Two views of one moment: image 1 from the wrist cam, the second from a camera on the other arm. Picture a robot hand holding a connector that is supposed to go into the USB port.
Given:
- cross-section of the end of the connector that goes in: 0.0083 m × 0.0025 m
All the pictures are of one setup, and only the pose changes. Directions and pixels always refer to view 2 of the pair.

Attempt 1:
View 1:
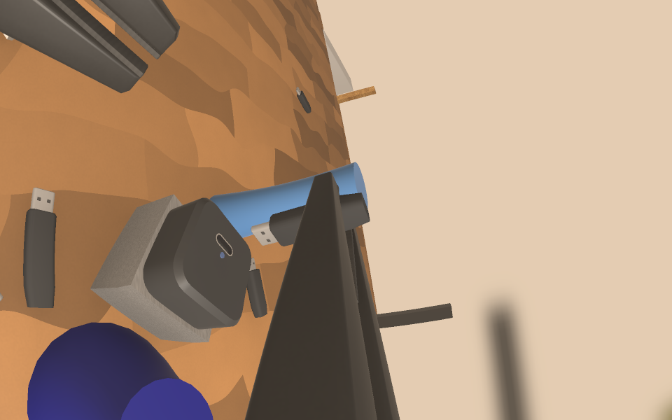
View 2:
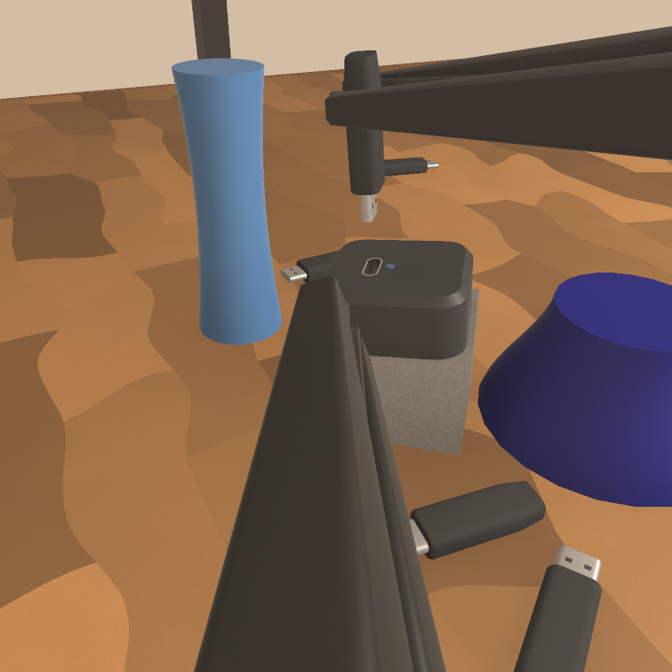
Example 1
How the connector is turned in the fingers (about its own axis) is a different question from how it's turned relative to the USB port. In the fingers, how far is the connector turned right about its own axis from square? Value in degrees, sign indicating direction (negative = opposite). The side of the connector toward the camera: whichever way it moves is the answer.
0
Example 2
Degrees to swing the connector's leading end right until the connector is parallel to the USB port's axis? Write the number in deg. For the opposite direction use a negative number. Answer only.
0
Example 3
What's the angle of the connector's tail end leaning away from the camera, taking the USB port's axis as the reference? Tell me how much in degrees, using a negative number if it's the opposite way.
0
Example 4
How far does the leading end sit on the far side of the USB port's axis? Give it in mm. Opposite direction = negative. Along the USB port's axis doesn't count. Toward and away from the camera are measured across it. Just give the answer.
0.0
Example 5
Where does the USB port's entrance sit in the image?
[372, 266]

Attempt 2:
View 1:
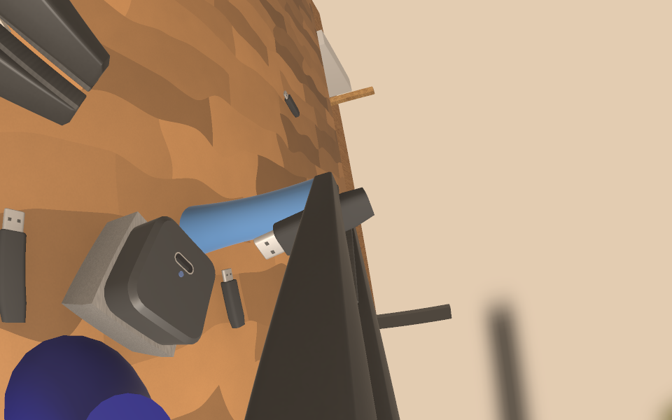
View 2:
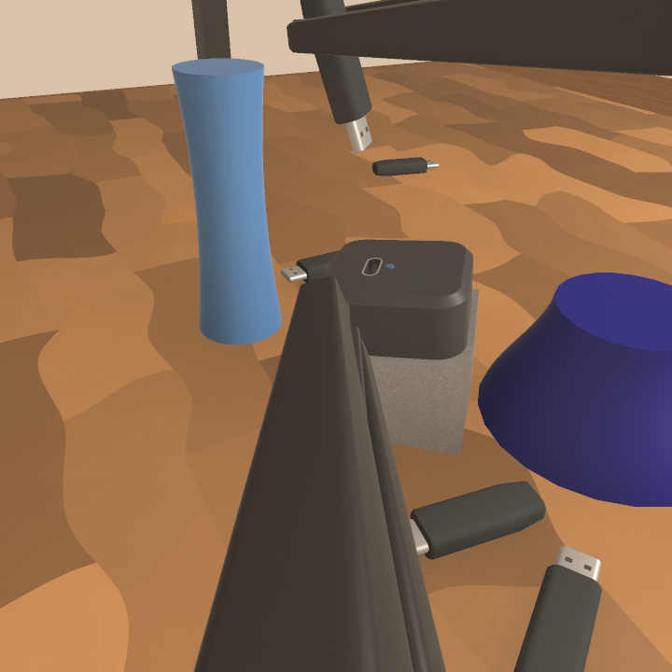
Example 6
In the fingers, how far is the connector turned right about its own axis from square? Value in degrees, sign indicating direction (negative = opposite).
-6
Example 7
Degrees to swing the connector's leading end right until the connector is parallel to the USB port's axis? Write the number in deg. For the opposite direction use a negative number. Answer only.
-13
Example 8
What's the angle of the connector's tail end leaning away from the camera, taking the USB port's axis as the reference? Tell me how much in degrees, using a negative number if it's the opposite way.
3
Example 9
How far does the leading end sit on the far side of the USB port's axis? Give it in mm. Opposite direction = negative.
3.4
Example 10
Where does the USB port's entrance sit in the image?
[372, 266]

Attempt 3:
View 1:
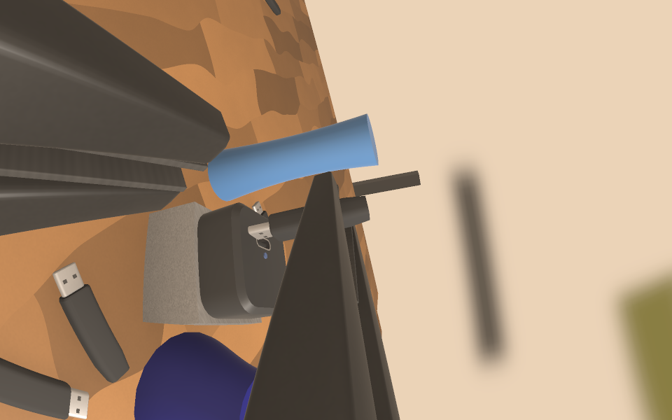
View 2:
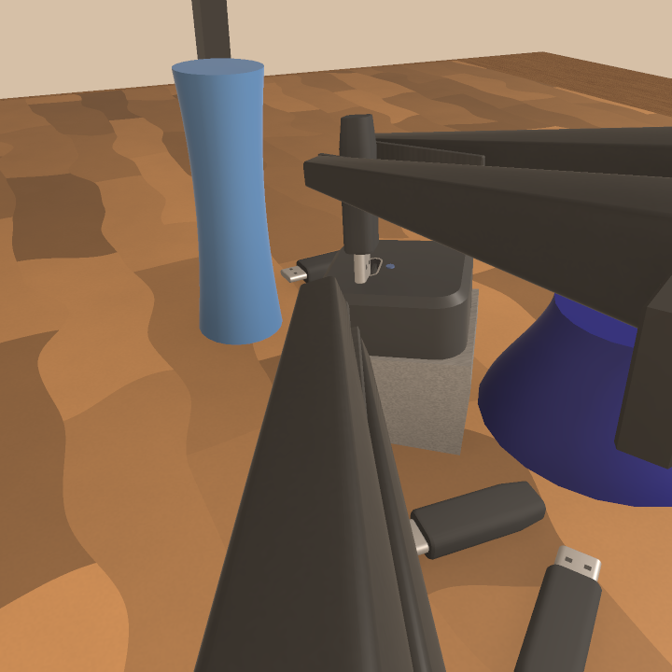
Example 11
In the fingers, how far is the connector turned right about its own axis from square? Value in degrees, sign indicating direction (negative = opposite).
27
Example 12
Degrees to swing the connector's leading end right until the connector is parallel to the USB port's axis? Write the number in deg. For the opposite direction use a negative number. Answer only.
1
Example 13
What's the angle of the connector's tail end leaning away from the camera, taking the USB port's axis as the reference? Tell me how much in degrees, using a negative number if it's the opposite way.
8
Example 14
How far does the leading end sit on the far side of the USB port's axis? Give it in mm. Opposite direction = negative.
-10.6
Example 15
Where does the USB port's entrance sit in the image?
[372, 266]

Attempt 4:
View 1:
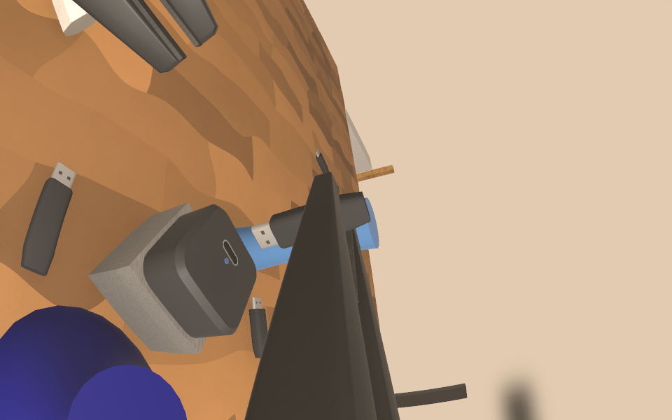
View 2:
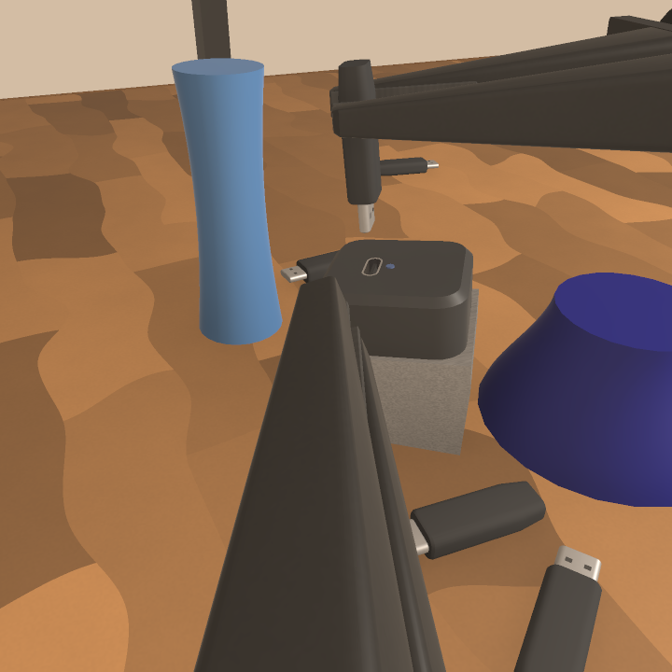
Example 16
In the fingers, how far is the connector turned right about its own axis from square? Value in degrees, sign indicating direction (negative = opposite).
-14
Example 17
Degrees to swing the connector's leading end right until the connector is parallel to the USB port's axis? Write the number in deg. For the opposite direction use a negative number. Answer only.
-1
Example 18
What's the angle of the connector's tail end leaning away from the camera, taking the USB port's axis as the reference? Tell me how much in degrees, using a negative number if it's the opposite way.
0
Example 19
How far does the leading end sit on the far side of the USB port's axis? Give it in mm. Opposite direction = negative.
-2.6
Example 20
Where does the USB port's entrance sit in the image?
[372, 266]
